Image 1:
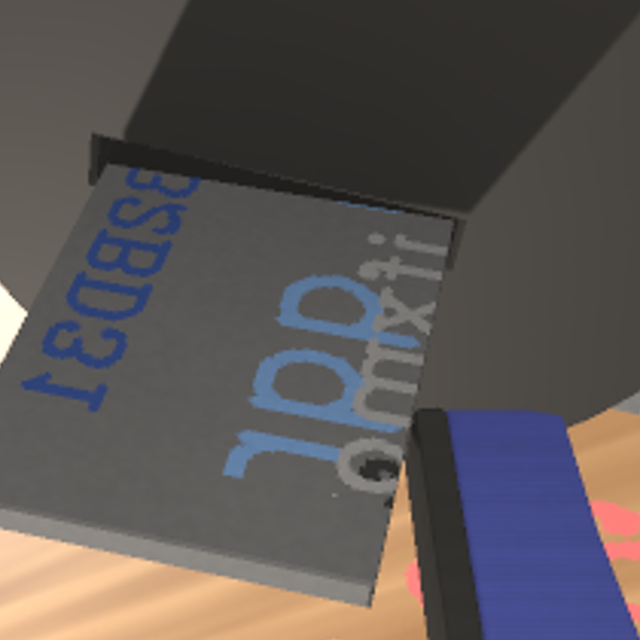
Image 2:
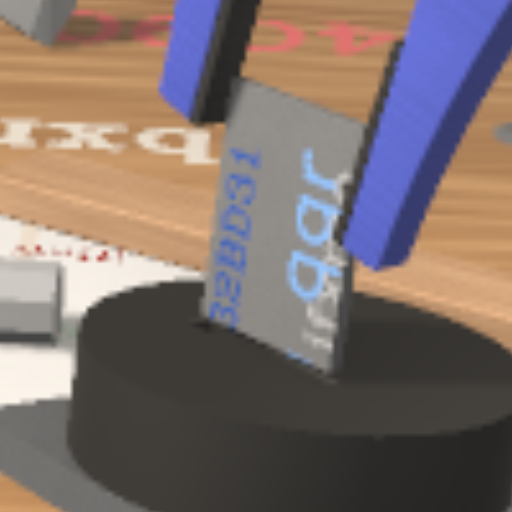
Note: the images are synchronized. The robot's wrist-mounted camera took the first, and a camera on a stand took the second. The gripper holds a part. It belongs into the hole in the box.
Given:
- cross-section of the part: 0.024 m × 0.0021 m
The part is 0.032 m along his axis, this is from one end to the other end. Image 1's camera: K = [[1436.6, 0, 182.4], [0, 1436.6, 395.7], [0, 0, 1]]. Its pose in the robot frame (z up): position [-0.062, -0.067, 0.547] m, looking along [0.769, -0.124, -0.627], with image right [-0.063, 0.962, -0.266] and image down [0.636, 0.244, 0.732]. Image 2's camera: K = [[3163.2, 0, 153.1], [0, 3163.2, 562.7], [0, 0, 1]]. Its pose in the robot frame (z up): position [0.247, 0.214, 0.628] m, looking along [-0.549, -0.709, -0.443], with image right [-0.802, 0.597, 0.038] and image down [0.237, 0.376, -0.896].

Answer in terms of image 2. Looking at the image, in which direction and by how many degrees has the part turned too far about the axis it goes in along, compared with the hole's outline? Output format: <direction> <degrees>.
counterclockwise 5
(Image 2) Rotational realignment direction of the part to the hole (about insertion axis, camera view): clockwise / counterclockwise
clockwise
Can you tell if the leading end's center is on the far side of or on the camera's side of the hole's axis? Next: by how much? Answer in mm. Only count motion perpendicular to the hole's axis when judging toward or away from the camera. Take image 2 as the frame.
0 mm
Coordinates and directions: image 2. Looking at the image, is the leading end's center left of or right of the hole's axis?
right
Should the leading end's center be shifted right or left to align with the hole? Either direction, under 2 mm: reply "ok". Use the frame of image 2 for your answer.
ok
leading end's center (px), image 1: (276, 202)
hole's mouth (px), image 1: (271, 201)
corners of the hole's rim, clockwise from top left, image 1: (97, 139), (458, 223), (447, 264), (95, 180)
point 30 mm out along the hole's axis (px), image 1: (153, 515)
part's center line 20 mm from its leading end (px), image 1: (203, 398)
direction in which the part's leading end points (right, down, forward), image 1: [0.26, -0.67, 0.70]
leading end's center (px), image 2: (269, 342)
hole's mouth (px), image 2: (260, 350)
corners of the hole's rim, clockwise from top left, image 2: (189, 320), (211, 317), (334, 382), (312, 385)
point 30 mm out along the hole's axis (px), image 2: (291, 125)
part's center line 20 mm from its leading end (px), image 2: (289, 193)
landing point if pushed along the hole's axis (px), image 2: (268, 351)
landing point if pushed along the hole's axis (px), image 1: (280, 192)
